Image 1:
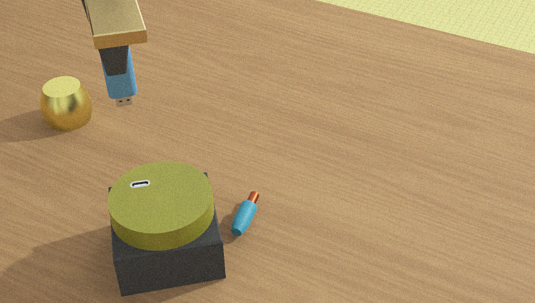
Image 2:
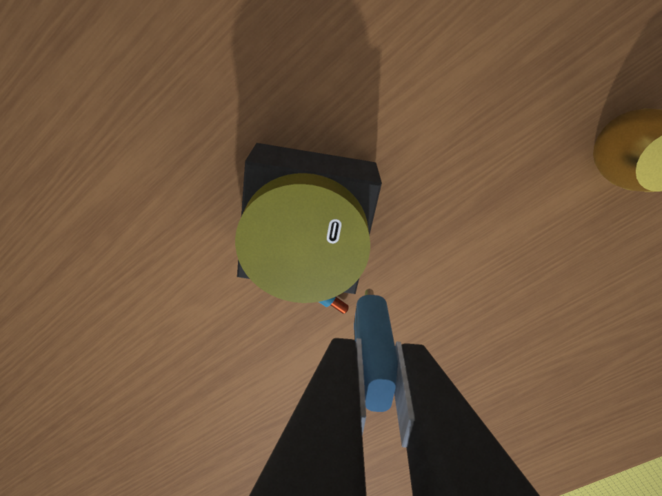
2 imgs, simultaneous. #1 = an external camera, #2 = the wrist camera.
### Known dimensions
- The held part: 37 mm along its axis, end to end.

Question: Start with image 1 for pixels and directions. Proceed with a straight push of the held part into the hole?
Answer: Not yet. Roll the held part 4.5° clockwise, as seen from its rear end. Move the held part 10.2 mm toward the viewer. Then push it straight in.
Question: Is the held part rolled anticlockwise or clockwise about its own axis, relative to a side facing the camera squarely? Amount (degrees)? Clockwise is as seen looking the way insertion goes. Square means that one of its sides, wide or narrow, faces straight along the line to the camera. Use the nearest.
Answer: 1.7° anticlockwise
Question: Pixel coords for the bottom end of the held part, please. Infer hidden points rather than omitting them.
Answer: (125, 104)
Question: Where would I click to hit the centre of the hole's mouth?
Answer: (140, 183)
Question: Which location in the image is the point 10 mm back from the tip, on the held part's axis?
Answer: (121, 88)
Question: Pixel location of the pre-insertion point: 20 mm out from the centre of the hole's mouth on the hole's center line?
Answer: (134, 154)
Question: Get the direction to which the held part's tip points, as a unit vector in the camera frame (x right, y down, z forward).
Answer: [0.03, 0.77, 0.64]
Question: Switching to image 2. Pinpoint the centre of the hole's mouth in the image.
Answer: (334, 231)
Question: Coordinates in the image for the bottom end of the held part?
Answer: (367, 299)
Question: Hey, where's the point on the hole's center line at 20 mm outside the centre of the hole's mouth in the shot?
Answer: (333, 257)
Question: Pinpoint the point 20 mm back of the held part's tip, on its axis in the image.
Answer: (373, 345)
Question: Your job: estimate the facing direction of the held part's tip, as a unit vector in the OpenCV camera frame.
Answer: [0.01, -0.47, 0.88]
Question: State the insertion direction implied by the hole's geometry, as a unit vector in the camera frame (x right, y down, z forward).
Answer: [0.02, -0.48, 0.88]
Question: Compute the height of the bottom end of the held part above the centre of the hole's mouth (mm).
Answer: 44.0
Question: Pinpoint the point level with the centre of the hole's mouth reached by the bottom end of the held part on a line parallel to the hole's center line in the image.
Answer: (360, 233)
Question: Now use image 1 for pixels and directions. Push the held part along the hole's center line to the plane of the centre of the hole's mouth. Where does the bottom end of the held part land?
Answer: (137, 171)
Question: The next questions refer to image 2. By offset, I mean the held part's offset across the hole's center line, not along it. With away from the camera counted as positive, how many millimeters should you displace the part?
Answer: -1.5 mm
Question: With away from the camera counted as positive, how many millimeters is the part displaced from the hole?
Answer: 1.5 mm
